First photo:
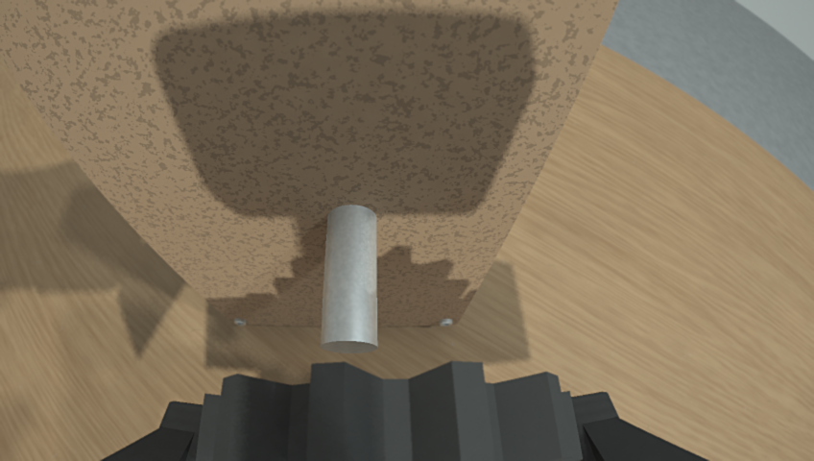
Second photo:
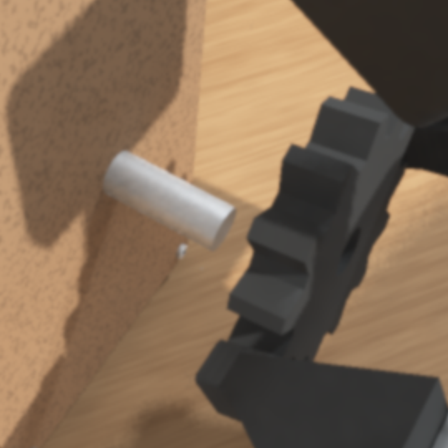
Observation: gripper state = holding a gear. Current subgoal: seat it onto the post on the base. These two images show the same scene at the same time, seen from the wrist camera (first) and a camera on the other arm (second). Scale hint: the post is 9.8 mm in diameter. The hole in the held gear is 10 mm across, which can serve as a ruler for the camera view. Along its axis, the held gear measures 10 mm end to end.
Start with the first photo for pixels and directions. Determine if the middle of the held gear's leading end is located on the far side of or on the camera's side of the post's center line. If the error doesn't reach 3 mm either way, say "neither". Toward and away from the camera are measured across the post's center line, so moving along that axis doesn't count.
neither
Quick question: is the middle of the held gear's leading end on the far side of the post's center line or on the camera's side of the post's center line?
camera's side
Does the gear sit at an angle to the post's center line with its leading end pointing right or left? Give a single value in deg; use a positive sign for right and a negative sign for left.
0.6
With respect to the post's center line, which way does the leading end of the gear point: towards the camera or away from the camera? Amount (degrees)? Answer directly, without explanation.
away, 9.5°
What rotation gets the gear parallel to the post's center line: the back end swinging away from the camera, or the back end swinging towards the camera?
away
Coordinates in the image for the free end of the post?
(349, 347)
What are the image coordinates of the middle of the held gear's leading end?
(388, 421)
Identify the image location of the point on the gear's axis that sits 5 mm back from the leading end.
(388, 451)
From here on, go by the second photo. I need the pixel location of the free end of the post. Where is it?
(224, 229)
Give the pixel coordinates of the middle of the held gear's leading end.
(298, 231)
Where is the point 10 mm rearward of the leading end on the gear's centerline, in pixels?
(346, 250)
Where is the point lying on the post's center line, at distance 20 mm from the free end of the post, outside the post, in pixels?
(314, 277)
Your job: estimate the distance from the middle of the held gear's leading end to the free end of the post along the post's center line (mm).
13 mm
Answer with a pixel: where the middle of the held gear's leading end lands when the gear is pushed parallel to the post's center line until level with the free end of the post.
(241, 201)
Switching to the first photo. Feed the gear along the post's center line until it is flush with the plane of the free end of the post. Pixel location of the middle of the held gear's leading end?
(386, 344)
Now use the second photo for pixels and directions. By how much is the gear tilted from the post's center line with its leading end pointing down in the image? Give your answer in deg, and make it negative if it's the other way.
4.9
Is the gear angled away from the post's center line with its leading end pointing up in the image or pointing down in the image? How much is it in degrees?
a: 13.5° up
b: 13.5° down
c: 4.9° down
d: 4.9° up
c
